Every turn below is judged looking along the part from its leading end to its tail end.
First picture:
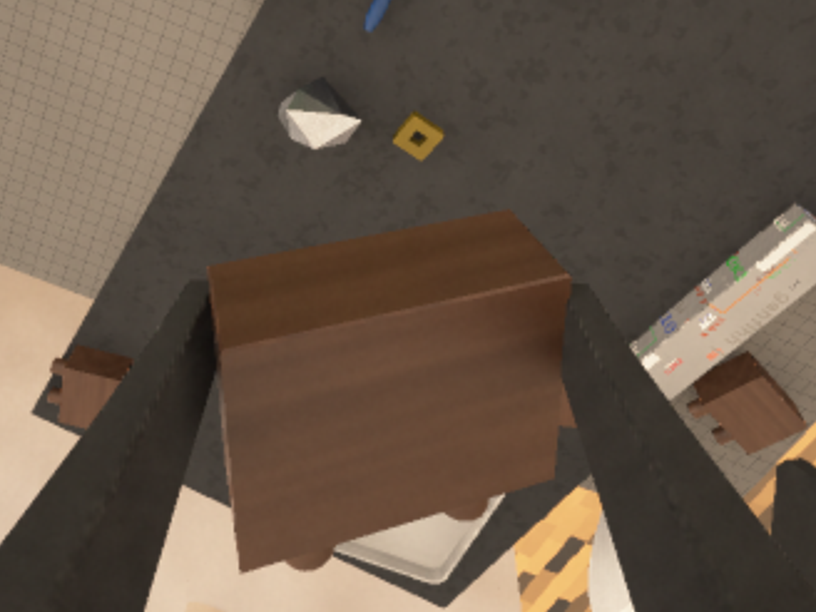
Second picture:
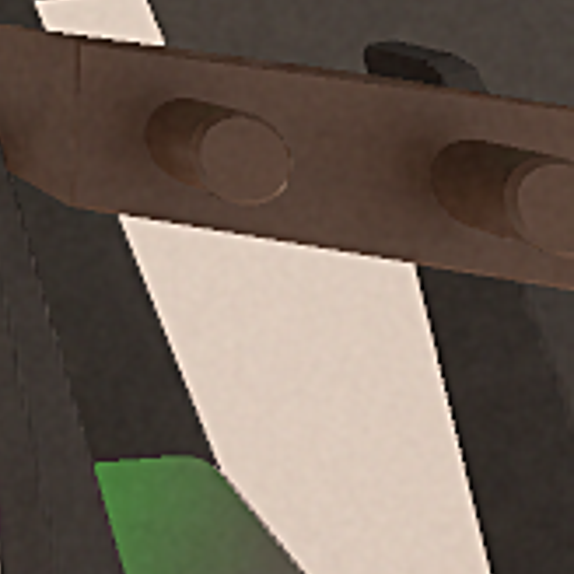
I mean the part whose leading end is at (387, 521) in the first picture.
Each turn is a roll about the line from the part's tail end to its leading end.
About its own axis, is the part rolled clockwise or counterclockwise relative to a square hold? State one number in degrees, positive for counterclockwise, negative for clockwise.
-19

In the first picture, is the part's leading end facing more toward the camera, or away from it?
Away
